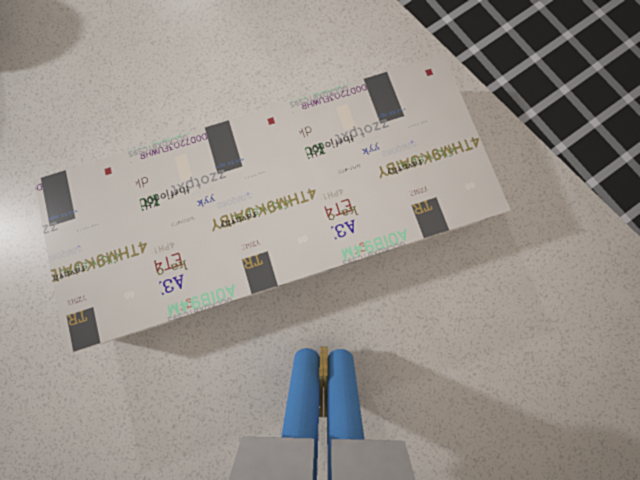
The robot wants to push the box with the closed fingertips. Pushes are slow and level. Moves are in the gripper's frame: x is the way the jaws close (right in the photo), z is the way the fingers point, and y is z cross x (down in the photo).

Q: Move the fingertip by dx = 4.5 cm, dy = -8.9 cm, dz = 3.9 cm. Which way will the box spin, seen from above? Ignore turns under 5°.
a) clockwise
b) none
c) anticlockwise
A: c
